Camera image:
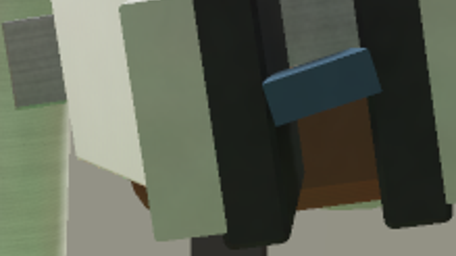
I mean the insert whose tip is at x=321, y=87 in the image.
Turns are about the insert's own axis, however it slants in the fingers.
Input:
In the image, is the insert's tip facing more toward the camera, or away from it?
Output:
toward

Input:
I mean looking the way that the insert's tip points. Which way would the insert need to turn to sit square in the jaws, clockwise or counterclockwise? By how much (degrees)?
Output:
counterclockwise, 10 degrees

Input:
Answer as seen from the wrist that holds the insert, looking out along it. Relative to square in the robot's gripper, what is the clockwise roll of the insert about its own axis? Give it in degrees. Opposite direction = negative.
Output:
10

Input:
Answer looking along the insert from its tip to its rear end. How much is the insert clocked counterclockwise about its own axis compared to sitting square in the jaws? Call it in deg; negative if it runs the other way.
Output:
10

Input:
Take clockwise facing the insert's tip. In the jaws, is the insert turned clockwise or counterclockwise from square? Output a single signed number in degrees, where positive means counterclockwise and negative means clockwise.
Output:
10
